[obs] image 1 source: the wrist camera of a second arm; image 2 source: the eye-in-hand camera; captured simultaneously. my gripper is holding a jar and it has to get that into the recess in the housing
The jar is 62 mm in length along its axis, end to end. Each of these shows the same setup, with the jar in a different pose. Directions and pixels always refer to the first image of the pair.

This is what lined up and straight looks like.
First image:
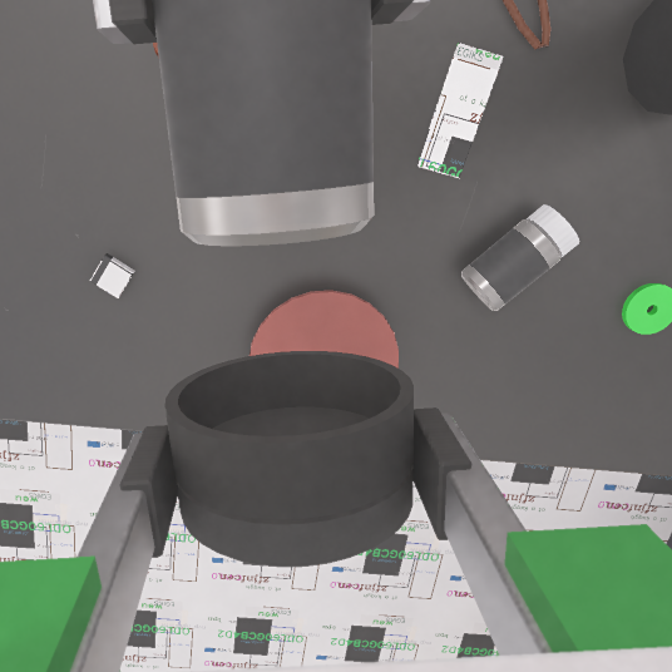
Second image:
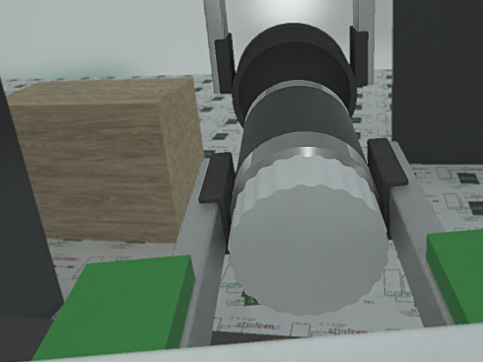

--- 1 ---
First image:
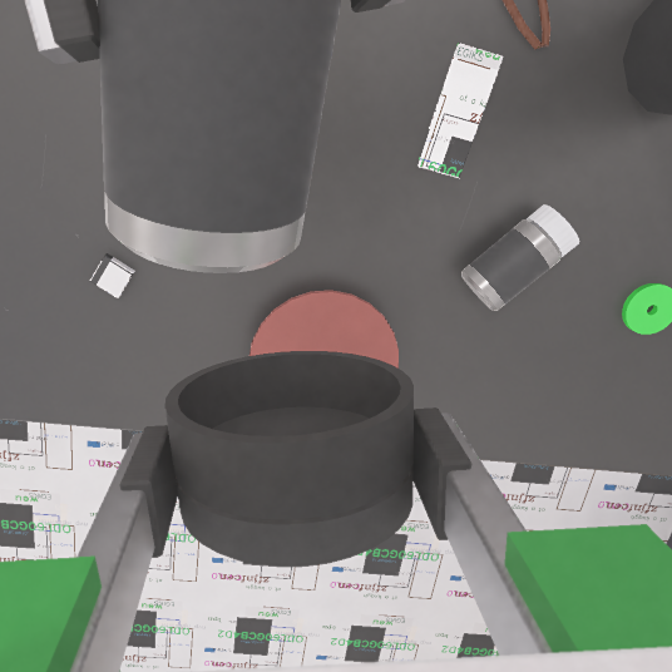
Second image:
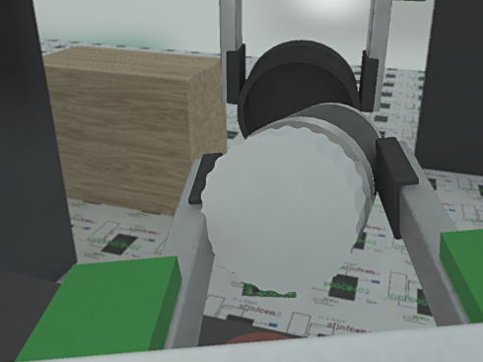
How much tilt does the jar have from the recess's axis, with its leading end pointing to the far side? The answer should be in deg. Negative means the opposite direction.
17
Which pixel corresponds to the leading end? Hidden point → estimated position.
(204, 234)
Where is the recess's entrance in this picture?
(288, 388)
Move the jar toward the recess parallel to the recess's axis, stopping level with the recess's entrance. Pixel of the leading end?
(221, 393)
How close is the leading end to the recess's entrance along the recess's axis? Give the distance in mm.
30 mm

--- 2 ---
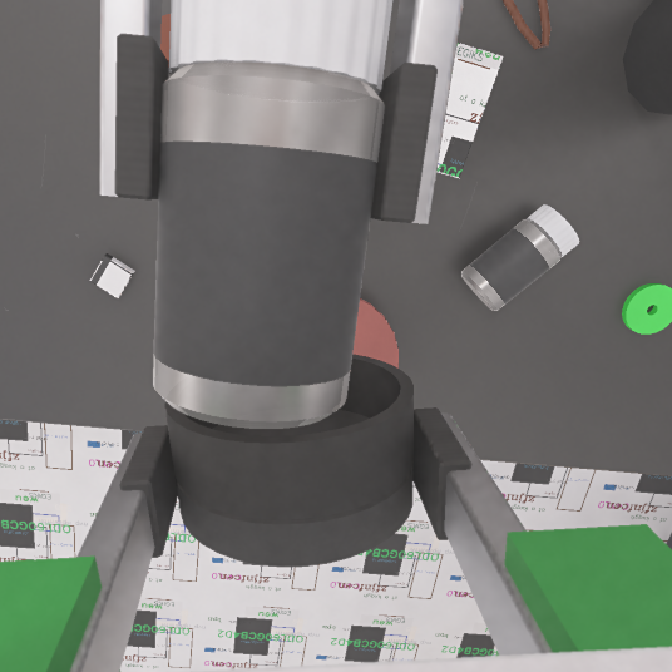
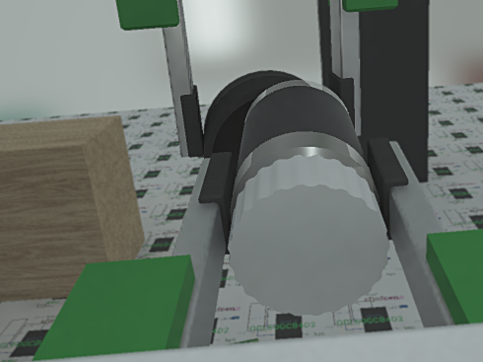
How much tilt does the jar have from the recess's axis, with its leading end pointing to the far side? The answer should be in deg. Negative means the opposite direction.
-3
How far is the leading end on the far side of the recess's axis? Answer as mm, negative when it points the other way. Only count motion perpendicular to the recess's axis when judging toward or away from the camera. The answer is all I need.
-10
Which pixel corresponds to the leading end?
(249, 396)
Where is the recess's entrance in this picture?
(288, 388)
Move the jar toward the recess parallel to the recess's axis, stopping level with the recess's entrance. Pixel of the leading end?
(250, 410)
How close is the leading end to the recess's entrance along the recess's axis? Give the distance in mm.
3 mm

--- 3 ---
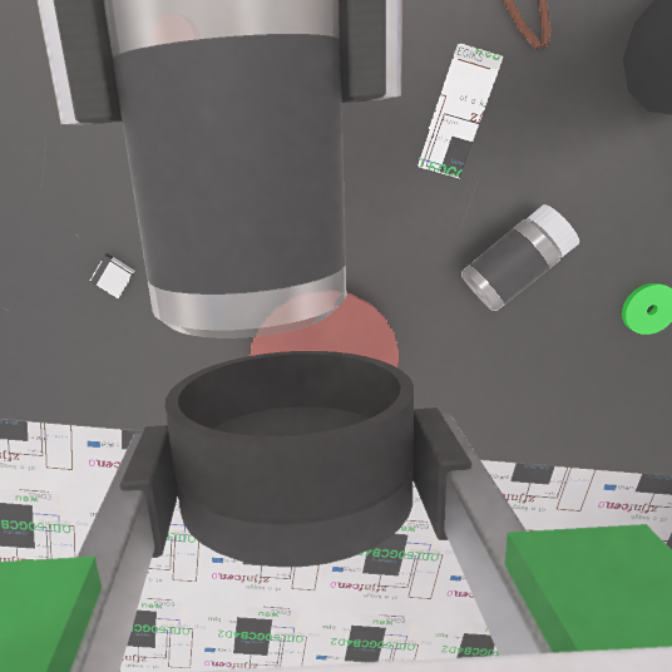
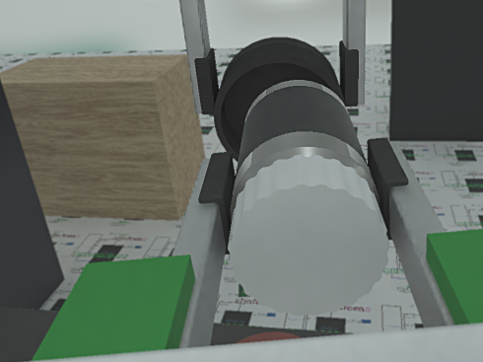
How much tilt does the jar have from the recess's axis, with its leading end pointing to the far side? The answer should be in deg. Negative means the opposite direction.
3
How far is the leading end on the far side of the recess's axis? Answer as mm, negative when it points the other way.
-4
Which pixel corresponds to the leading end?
(250, 309)
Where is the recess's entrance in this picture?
(288, 388)
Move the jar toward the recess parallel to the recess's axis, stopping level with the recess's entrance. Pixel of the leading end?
(258, 399)
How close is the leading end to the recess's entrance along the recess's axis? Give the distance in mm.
17 mm

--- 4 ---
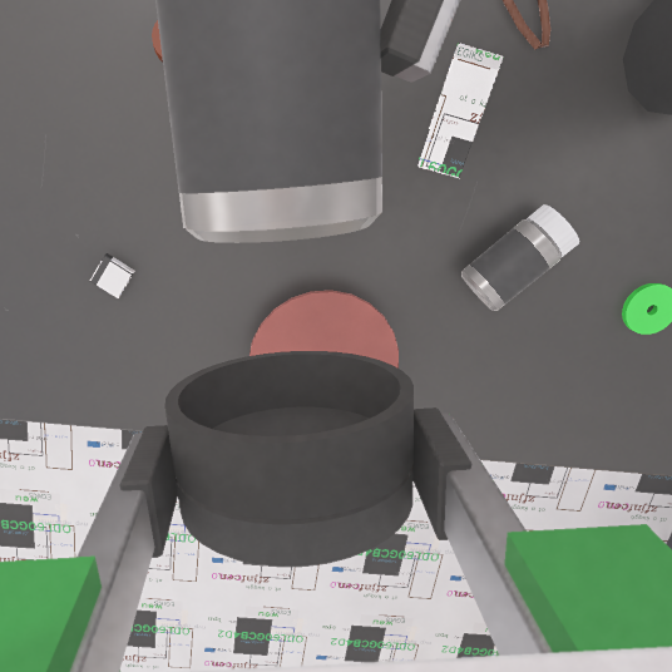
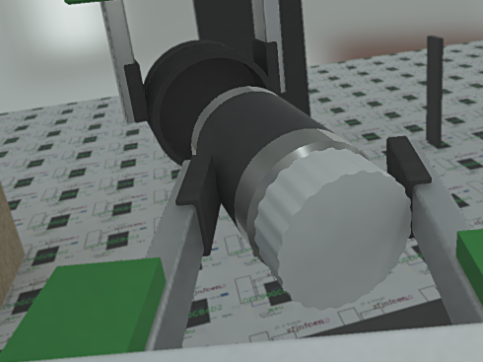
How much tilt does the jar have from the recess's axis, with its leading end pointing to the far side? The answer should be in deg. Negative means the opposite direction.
0
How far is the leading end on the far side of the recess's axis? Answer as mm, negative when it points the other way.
-3
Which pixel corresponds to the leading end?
(282, 229)
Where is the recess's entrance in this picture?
(288, 388)
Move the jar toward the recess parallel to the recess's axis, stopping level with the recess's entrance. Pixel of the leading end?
(293, 392)
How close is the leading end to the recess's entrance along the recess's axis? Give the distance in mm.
30 mm
